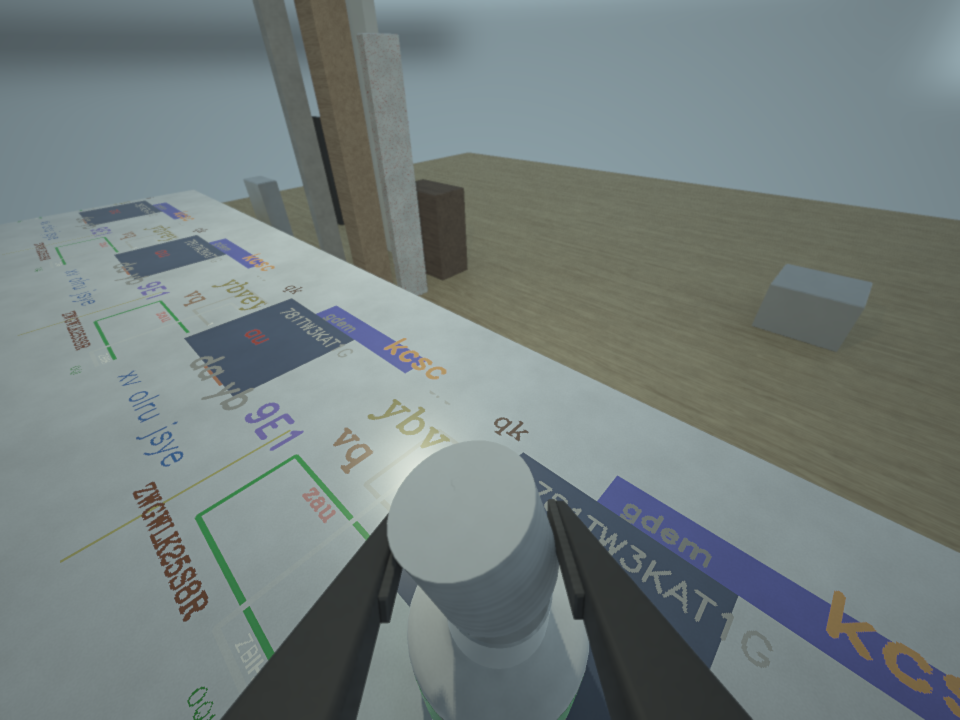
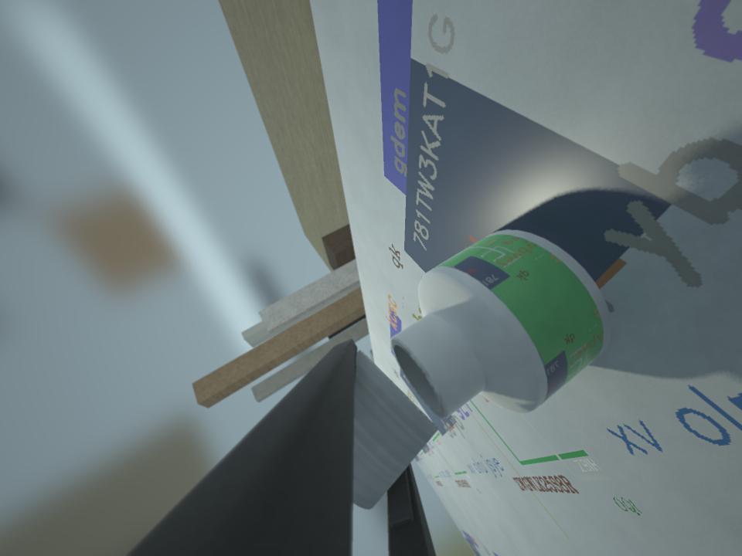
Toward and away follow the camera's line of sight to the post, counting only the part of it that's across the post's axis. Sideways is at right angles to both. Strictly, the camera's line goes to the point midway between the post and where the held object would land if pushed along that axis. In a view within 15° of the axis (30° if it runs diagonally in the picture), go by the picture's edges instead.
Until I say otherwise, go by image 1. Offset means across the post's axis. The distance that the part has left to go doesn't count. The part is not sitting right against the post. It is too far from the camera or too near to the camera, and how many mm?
Too far from the camera, by 2.7 mm.

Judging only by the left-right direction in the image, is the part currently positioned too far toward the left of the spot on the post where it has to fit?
Yes

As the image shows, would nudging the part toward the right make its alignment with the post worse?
No

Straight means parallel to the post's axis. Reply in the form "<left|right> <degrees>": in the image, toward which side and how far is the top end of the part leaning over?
left 15.4
